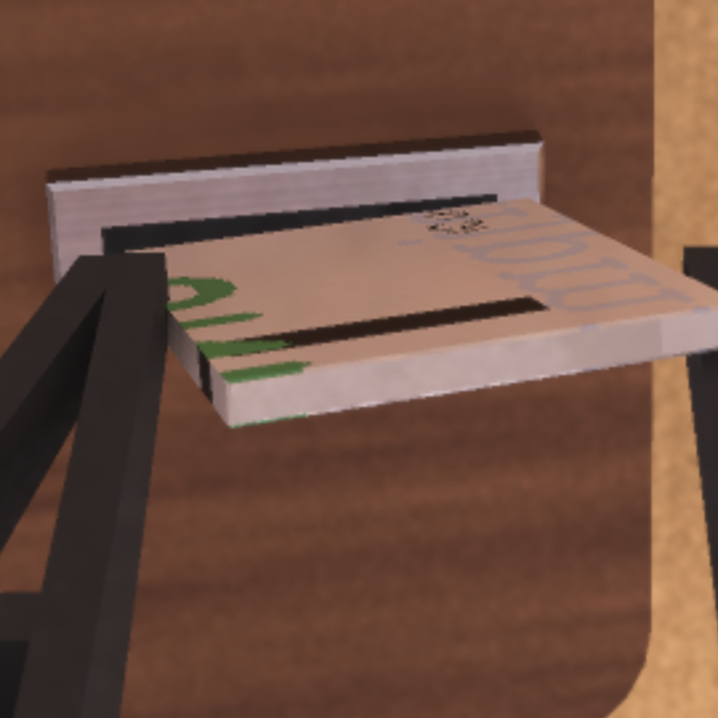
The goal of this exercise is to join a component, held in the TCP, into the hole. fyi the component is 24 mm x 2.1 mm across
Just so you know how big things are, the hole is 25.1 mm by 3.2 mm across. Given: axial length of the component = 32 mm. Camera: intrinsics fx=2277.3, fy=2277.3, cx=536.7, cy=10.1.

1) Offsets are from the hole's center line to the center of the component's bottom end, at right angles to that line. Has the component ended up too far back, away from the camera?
No
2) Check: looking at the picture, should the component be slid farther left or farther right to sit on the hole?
Farther left
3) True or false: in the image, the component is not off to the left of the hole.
True
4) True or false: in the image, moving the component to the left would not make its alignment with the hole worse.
True
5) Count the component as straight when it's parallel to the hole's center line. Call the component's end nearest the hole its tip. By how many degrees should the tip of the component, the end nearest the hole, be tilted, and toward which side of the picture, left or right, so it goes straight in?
10.4° to the right
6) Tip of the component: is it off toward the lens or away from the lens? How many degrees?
Away from the lens, 13.1°
